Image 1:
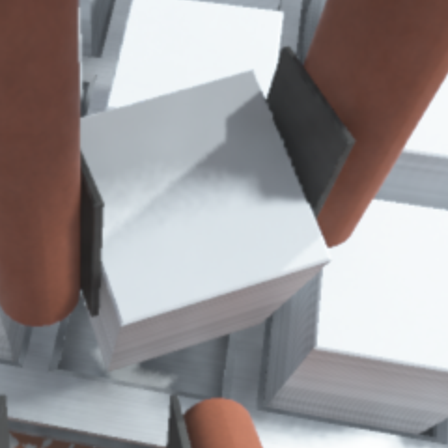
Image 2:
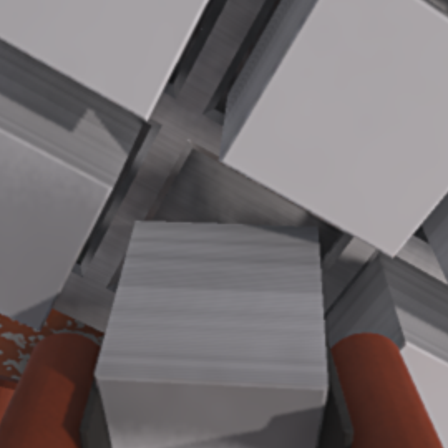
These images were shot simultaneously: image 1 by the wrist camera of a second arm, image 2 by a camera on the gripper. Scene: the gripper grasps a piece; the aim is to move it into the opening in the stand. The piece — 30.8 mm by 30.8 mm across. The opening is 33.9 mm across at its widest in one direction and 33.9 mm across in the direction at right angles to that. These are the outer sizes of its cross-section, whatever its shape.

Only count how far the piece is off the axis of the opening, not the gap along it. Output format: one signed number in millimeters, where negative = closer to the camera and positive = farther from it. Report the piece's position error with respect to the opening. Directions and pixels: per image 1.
1.1

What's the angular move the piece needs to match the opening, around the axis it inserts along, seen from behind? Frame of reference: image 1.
29 degrees clockwise

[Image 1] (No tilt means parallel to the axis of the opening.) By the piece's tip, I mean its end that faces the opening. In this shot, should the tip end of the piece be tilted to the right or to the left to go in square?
It should be tilted to the right.

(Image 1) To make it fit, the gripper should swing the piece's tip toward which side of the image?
Right

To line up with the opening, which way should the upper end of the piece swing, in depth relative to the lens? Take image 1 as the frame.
Away from the lens

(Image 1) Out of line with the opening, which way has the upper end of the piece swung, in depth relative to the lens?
Toward the lens

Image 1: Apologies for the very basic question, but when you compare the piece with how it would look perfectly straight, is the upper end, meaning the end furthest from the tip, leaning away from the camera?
No
